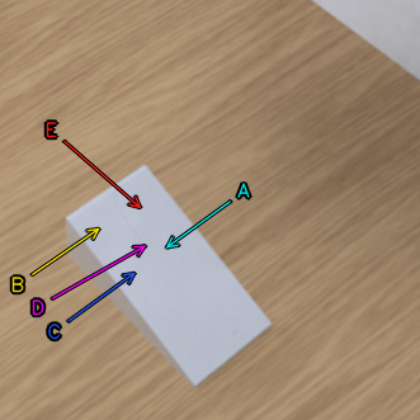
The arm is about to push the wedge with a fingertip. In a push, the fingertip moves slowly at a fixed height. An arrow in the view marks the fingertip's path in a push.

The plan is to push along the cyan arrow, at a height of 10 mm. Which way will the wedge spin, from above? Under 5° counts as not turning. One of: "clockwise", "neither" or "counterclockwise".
neither

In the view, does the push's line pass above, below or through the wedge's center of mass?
Through it
